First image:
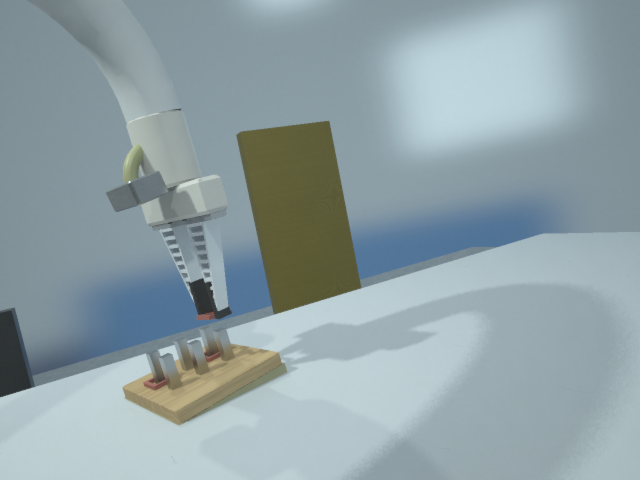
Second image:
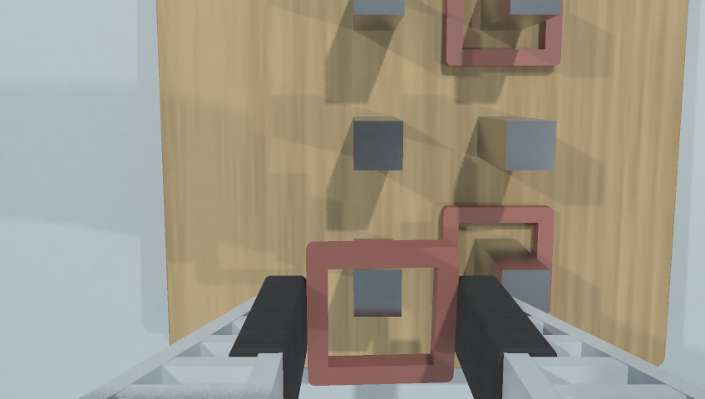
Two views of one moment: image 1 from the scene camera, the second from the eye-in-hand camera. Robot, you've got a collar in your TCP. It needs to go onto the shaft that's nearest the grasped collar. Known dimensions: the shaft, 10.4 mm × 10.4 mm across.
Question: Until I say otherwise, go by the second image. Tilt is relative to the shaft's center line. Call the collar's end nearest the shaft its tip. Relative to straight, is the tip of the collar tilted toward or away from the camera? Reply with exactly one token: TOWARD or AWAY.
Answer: TOWARD

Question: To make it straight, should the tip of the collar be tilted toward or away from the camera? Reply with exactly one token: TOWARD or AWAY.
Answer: AWAY

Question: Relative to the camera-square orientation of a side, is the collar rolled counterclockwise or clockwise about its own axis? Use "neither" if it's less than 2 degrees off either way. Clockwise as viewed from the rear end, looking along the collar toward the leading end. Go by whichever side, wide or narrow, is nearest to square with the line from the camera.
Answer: Clockwise

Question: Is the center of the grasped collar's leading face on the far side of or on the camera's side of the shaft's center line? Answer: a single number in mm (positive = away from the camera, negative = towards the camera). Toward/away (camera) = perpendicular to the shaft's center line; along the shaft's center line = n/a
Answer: -1.4

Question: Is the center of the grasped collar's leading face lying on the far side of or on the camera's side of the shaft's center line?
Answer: Camera's side

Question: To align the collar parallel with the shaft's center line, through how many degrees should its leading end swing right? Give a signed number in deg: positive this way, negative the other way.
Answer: +1.8

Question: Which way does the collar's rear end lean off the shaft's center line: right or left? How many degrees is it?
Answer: Right, 1.8 degrees

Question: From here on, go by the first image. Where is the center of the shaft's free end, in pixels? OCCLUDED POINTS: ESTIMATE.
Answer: (219, 329)

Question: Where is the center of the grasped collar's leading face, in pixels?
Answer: (214, 317)

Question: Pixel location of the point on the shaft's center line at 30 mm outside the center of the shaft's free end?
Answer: (211, 303)

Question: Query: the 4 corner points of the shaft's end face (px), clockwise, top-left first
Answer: (213, 331), (221, 327), (226, 328), (217, 332)

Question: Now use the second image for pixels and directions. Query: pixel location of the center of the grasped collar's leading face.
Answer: (380, 308)

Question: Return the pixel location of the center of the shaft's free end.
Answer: (377, 293)

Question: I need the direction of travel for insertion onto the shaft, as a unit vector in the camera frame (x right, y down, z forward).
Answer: [0.00, -0.14, 0.99]

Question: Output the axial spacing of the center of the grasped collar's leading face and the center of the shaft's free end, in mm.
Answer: 15.3 mm

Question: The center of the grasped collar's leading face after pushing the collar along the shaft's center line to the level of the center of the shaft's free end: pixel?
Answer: (377, 287)

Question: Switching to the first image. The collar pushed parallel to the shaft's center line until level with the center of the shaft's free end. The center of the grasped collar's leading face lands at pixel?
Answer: (218, 330)

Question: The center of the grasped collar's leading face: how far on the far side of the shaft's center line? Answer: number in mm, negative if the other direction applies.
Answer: -0.7

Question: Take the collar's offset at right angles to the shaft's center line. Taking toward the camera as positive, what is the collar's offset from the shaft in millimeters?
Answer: 0.7 mm
